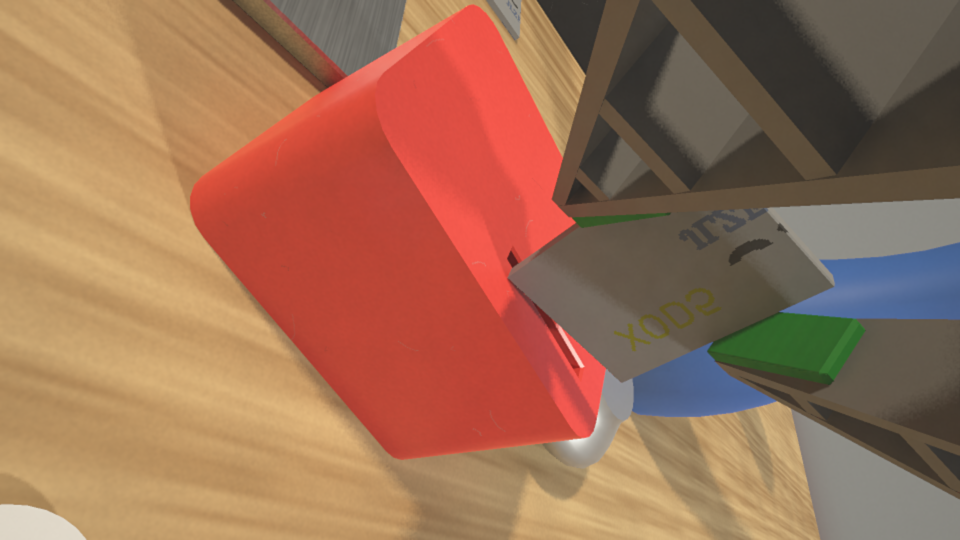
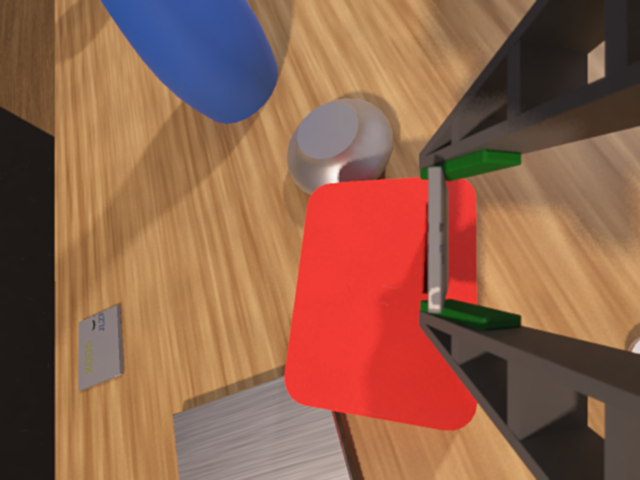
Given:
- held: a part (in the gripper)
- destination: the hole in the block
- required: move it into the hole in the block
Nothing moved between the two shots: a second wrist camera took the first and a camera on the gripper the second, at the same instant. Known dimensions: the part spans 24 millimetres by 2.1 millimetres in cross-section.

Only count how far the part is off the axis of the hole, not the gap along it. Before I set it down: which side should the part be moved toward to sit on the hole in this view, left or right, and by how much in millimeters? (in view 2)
Left, 3.6 millimeters
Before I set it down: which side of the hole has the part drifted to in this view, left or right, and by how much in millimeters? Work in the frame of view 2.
Right, 3.6 millimeters
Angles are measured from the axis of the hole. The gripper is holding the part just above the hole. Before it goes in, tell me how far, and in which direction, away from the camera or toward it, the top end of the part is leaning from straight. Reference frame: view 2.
17.8 degrees, toward the camera
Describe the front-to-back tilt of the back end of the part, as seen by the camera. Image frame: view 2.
Leaning toward the camera
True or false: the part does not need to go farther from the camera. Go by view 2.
False
